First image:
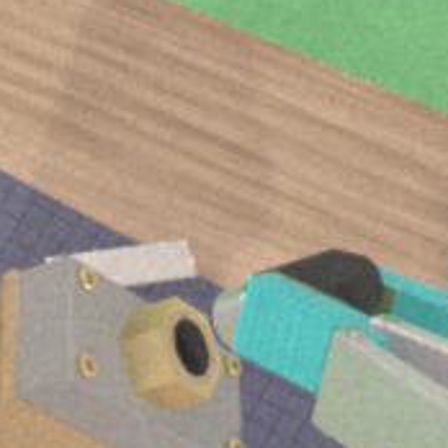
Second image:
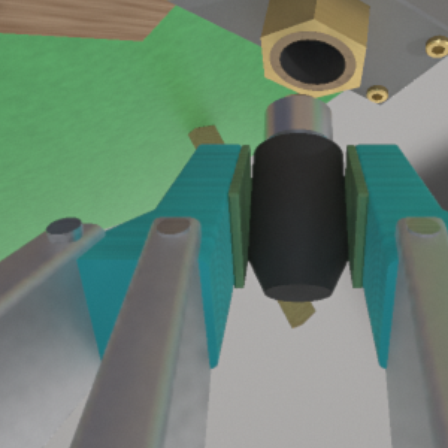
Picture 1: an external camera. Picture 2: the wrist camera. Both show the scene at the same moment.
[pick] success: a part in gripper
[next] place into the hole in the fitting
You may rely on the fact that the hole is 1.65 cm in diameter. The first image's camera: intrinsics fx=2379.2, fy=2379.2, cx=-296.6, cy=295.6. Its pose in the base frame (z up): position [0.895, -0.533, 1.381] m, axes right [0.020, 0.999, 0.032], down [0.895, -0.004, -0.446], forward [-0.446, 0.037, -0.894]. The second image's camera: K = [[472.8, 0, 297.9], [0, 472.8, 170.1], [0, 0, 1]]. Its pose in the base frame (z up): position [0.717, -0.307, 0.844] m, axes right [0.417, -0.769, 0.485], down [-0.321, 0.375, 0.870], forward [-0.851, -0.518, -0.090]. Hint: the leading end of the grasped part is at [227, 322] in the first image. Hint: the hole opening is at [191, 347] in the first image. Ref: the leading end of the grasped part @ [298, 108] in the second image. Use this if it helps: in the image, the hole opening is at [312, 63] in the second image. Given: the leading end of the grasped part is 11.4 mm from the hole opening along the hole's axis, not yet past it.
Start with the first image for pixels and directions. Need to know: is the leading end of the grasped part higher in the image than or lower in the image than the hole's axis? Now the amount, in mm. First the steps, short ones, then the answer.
Tip at [227, 322], hole at [191, 347]
Gap along the axis ≈ 11.4 mm
Pushed straight in, it lands at [191, 334]
Its miss has a component of 13.2 px toward the top of the picture
Scale that way ≈ 3.76 px/mm
Offset = 13.2 / 3.76 = 3.5 mm
=> higher, 3.5 mm

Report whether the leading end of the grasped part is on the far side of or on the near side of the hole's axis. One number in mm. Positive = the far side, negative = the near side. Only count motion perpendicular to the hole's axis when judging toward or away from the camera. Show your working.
The first image: tip at [227, 322], hole at [191, 347]
The second image: tip at [298, 108], hole at [312, 63]
Let g be the gap along the axis, d the offset away from the first image's camera, and s the offset downward in the first image
s ≈ -3.5 mm
In the first image it looks 10.9 mm out along the axis: 0.86 g + 0.51 d = 10.9
In the second image it looks -1.7 mm across the axis (right is positive): -1.0 d - 0.1 s = -1.7
Solving: g = 11.5 mm, d = 2.0 mm
=> 2.0

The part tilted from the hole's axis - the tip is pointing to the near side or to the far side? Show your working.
If it were straight, the part would be seen about 60° from end-on
It's seen about 52° from end-on
Its back end leans 60 - 52 = 8° to the near side, so its tip points to the far side
=> far side
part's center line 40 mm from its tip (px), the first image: [350, 285]
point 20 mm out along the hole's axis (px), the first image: [255, 328]
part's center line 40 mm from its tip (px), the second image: [298, 268]
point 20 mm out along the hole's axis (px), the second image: [301, 130]
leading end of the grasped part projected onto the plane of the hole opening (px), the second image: [304, 71]
